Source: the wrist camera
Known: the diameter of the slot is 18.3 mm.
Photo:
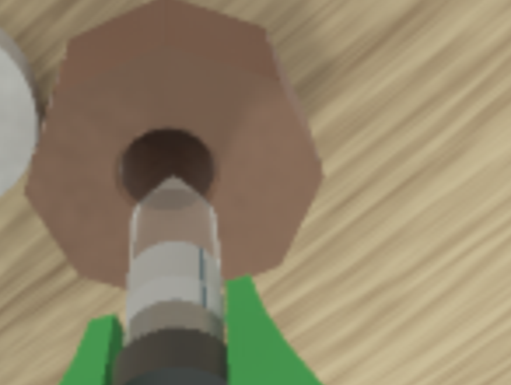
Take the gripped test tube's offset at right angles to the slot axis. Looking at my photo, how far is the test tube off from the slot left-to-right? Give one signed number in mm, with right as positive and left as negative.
+1.1 mm
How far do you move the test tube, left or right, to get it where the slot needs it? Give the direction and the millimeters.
1.1 mm left
